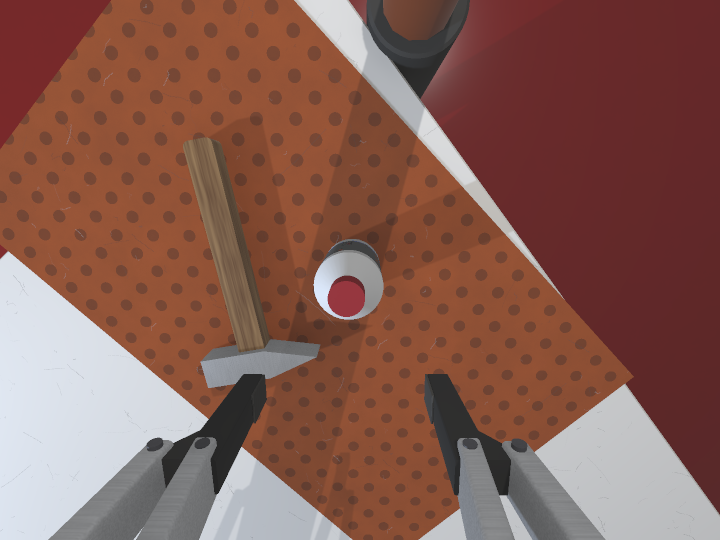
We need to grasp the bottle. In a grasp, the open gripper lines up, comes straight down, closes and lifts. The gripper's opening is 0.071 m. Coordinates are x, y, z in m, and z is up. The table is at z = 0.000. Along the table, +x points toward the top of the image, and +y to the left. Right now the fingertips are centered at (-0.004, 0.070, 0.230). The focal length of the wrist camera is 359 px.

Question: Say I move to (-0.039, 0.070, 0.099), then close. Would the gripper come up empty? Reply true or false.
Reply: true

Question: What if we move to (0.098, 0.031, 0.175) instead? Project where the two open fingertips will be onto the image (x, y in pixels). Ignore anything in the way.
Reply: (355, 159) and (488, 157)

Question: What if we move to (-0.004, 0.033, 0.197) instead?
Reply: (350, 355) and (483, 354)

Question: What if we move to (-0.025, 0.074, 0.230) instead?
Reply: (260, 427) and (414, 427)

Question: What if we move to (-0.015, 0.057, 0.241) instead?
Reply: (289, 424) and (457, 424)
